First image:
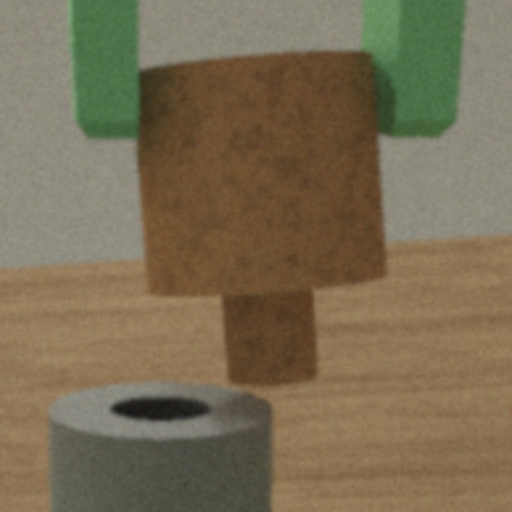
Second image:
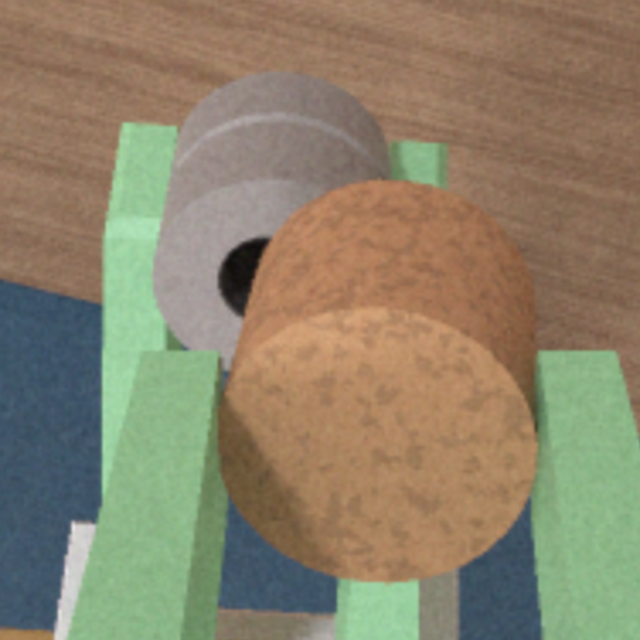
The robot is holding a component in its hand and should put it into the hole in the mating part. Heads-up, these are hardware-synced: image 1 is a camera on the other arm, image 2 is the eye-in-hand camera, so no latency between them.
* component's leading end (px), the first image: (273, 379)
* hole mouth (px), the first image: (160, 408)
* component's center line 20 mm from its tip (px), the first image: (260, 196)
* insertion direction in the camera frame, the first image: [0.00, 0.98, 0.18]
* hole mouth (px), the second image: (272, 282)
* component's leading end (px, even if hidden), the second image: (400, 254)
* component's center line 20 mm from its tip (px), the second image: (386, 360)
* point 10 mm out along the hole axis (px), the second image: (266, 341)
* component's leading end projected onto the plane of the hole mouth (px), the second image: (400, 244)
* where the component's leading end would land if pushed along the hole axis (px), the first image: (273, 396)
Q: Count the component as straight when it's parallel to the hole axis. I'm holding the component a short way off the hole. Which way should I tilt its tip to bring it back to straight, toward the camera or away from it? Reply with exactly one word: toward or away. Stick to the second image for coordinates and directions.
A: toward
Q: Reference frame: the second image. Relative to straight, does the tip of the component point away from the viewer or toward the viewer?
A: away
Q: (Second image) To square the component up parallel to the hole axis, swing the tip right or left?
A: left
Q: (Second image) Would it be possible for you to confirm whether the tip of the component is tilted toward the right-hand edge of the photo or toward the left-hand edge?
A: It is tilted toward the right-hand edge.
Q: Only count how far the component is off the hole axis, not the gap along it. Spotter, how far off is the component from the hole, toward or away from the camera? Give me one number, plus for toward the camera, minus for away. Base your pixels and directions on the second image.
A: +5.0 mm
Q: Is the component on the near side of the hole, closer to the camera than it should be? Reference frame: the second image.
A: Yes
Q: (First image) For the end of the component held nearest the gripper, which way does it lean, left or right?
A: left
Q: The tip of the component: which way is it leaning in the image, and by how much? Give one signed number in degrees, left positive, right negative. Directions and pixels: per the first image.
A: -5°
